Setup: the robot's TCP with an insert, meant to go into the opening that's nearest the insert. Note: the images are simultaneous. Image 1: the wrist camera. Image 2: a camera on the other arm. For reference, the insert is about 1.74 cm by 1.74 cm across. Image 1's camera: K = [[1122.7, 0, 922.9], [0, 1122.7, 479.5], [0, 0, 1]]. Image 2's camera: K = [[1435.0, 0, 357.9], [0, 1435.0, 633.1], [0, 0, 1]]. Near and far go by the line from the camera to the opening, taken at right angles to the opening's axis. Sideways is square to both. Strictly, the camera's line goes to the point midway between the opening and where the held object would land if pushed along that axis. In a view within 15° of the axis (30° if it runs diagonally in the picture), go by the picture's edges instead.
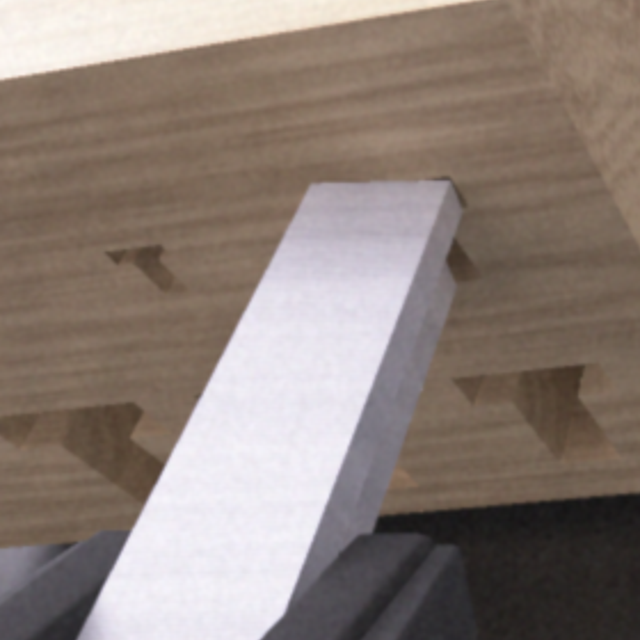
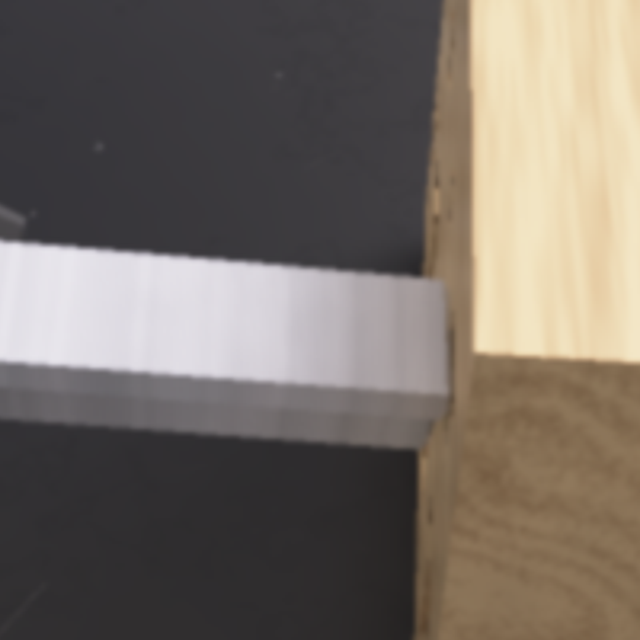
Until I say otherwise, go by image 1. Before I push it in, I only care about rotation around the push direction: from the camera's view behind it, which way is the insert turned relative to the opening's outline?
Clockwise
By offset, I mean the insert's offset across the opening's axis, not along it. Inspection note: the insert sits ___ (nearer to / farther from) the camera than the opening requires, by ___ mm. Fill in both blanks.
Nearer to, 0.8 mm
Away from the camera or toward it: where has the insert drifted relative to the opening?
Toward it
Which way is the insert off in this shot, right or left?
It's off to the left.
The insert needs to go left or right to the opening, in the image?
Right
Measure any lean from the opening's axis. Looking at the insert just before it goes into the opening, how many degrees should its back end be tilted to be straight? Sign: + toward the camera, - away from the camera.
-6°
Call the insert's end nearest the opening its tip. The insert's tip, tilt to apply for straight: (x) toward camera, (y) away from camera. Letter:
x
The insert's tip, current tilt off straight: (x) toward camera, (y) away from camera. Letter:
y
